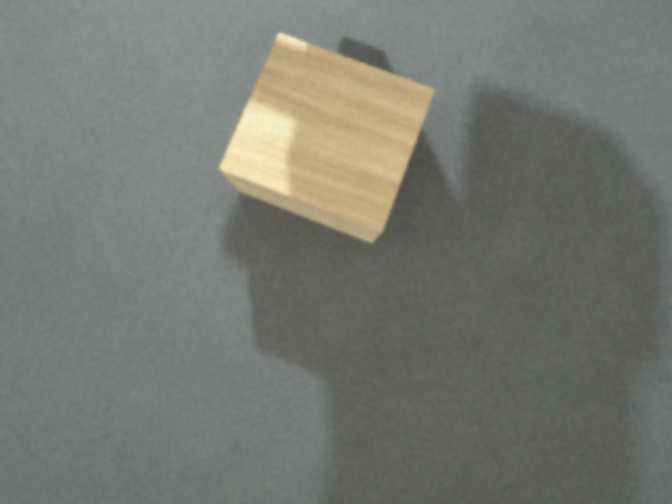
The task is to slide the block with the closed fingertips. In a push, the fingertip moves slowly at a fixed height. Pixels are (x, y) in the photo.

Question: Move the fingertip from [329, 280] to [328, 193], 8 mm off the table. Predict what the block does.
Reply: It slides along with almost no turn.
